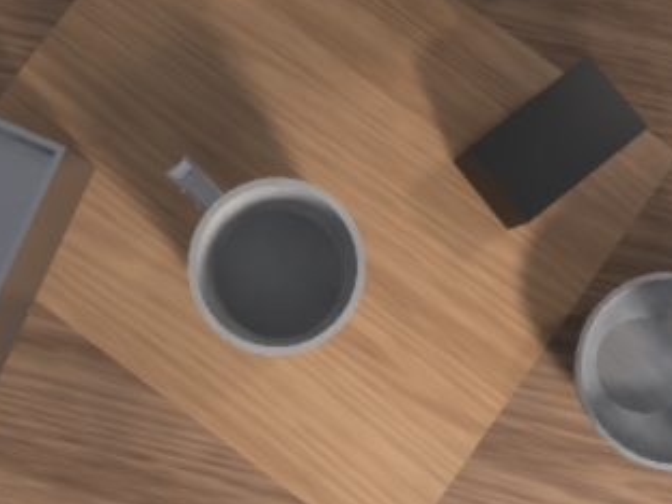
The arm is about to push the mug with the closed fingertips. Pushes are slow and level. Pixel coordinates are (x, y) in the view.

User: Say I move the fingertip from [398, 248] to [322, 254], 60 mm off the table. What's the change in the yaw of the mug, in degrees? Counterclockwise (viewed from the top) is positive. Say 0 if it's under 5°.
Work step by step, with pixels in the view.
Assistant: In the view, it goes mostly left.
The center of mass is at [269, 262].
The push's line passes through the center of mass.
Pushing left, through the center of mass, slides it with almost no turn.
Answer: 0
